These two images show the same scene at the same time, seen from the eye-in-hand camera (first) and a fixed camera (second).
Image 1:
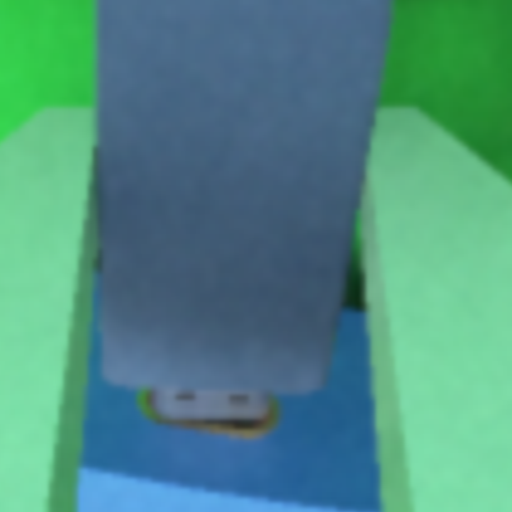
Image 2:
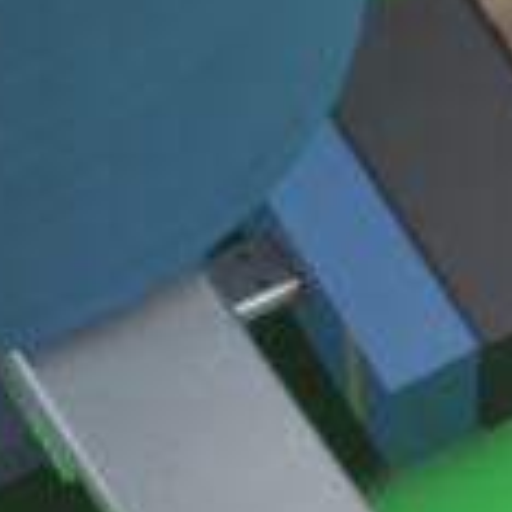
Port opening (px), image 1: (209, 405)
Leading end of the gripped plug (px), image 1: (211, 407)
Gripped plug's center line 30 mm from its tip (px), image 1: (232, 126)
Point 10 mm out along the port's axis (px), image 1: (209, 327)
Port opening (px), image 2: (289, 265)
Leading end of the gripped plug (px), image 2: (285, 264)
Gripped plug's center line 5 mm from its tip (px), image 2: (239, 285)
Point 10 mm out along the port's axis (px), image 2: (198, 312)
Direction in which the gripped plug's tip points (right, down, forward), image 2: [0.89, -0.43, 0.18]
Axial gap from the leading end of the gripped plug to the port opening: 0 mm
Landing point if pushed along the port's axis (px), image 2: (288, 262)
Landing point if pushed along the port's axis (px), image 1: (211, 409)
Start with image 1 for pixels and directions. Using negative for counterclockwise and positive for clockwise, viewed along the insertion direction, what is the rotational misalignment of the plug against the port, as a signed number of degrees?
-11°
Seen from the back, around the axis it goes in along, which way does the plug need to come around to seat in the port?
Clockwise
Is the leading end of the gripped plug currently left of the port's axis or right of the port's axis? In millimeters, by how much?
0 mm
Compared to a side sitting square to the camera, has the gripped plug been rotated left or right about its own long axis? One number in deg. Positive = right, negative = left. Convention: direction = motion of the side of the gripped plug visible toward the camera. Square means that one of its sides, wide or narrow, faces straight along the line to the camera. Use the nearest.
3
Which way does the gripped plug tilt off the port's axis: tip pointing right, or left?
Left
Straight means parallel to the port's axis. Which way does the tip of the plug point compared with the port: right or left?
Left
